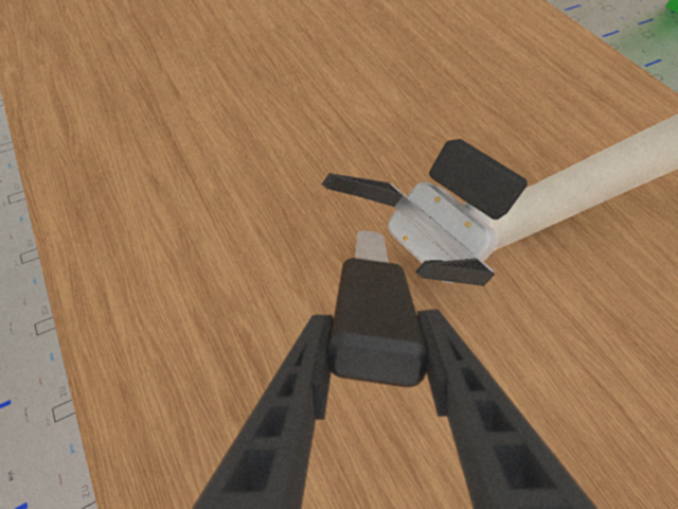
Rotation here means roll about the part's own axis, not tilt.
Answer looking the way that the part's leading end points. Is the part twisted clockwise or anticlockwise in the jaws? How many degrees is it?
11.5° clockwise

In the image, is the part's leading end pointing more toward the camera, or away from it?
away

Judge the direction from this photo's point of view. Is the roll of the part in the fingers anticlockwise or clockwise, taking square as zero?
clockwise

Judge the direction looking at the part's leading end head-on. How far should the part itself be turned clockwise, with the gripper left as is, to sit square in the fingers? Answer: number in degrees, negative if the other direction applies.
11.5

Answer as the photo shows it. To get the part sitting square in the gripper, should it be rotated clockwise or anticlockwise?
anticlockwise
